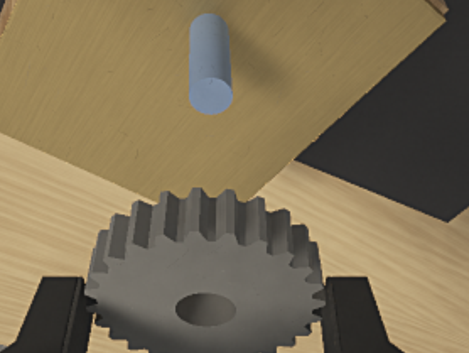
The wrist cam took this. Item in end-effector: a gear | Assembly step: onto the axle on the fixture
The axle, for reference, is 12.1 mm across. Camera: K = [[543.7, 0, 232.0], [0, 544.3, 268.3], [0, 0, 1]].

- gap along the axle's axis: 53 mm
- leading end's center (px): (207, 269)
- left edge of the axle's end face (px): (188, 96)
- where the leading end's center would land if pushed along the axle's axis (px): (205, 118)
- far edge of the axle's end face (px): (210, 114)
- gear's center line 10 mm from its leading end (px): (205, 305)
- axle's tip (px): (210, 96)
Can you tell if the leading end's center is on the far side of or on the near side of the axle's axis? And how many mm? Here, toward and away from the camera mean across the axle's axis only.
far side, 8 mm
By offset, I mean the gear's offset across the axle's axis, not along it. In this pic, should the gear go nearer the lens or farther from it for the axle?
Nearer
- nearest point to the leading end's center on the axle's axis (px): (214, 248)
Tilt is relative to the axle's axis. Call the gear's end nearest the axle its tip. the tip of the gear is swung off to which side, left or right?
right
